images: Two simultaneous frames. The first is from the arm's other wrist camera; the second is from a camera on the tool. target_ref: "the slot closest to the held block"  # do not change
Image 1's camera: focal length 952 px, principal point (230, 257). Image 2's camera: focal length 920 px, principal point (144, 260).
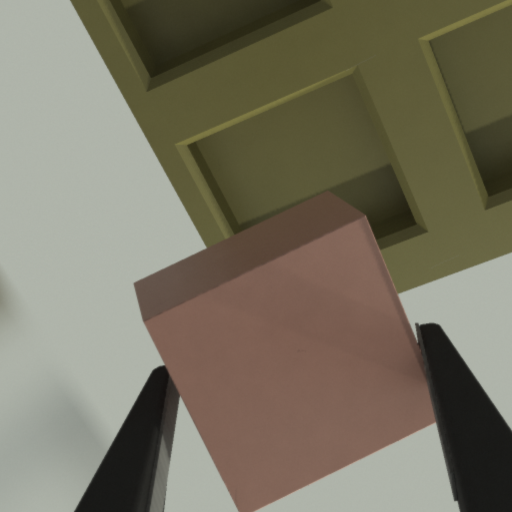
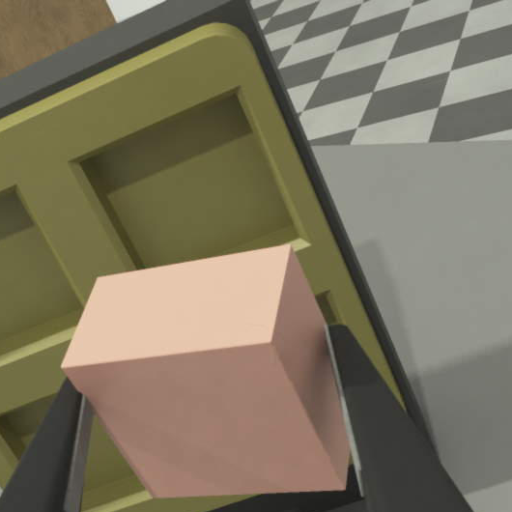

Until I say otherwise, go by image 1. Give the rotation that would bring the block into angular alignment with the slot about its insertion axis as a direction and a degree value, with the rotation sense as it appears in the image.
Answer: anticlockwise 3 deg
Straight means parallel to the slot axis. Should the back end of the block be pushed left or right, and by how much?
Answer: Left, 13°
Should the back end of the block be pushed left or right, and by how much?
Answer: Left, 13°
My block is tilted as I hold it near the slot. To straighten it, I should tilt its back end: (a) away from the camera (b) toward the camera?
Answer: a
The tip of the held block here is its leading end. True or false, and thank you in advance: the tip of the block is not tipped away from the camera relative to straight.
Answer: False
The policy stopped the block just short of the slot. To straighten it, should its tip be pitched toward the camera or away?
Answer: Its tip should be pitched toward the camera.
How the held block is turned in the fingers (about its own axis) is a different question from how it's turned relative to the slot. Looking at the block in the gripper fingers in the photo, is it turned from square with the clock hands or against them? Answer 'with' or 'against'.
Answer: against
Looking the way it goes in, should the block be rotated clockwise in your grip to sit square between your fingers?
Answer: Yes
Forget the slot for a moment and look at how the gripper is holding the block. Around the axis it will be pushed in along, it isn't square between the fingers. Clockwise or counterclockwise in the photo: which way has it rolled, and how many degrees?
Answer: counterclockwise, 12 degrees
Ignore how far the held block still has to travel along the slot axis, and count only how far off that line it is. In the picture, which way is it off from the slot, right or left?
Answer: left
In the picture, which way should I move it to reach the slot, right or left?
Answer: right
